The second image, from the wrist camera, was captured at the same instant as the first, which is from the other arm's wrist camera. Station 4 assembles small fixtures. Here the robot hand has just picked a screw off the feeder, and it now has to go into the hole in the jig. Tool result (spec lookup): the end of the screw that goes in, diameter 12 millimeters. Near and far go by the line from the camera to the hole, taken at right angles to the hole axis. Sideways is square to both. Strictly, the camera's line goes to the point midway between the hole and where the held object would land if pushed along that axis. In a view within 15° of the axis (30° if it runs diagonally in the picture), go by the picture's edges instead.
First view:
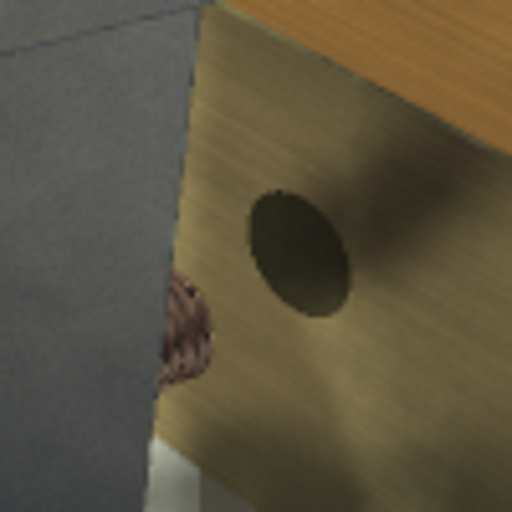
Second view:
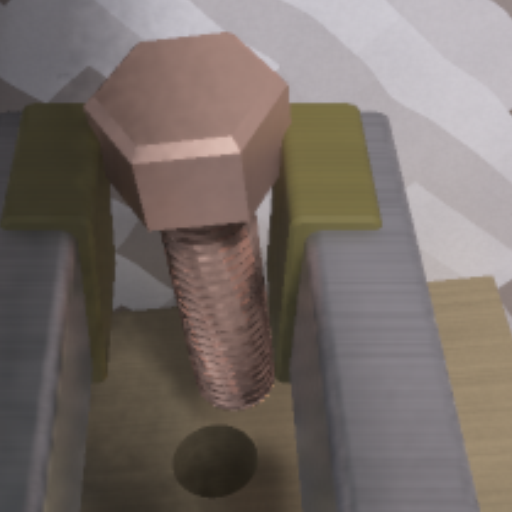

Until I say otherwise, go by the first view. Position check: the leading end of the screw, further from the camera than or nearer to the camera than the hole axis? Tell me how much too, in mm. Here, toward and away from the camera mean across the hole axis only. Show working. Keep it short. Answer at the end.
The first view: tip at (171, 320), hole at (298, 254)
The second view: tip at (236, 377), hole at (215, 460)
Let g be the gap along the axis, d the offset away from the first view's camera, and s the offset downward in the first view
s ≈ 0.3 mm
In the first view it looks 14.0 mm out along the axis: 0.76 g + 0.65 d = 14.0
In the second view it looks 5.6 mm across the axis (right is positive): 0.79 d - 0.61 s = 5.6
Solving: g = 12.2 mm, d = 7.3 mm
Final answer: further, 7.3 mm
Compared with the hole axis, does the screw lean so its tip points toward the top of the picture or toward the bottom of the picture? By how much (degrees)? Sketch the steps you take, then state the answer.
Tip at (171, 320)
10 mm back along its center line: (99, 345)
If it were straight, that would be at (98, 356)
The difference has a component of 9.9 px toward the top of the picture
At about 10.83 px/mm, that's 9.9 / 10.83 = 0.9 mm
Its tail end leans asin(0.9 / 10) = 5° that way, so its tip points toward the bottom of the picture
Final answer: down, 5°
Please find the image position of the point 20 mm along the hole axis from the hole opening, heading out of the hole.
(154, 325)
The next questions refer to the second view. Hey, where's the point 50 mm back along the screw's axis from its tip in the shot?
(191, 132)
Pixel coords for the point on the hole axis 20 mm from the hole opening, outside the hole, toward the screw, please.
(196, 376)
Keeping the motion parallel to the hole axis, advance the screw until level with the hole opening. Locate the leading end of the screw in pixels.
(244, 427)
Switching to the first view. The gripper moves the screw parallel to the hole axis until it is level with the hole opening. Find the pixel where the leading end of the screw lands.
(257, 278)
